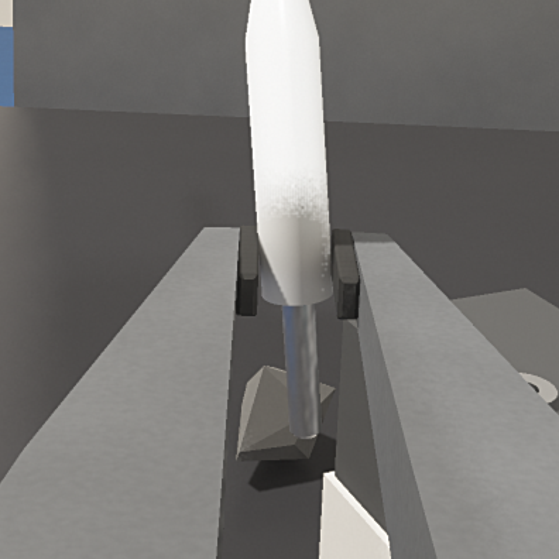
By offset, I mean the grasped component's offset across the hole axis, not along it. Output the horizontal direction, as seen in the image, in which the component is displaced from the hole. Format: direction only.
left

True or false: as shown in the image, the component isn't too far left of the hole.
False

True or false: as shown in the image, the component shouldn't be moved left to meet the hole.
True

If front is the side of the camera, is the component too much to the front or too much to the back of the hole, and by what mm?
Too much to the front, 19.0 mm.

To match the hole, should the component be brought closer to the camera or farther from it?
Farther

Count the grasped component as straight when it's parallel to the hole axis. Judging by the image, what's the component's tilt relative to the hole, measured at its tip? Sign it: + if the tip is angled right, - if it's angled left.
6°

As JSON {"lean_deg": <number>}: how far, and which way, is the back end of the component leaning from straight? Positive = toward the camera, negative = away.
{"lean_deg": -3}

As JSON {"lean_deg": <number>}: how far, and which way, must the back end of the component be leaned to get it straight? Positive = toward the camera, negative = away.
{"lean_deg": 3}
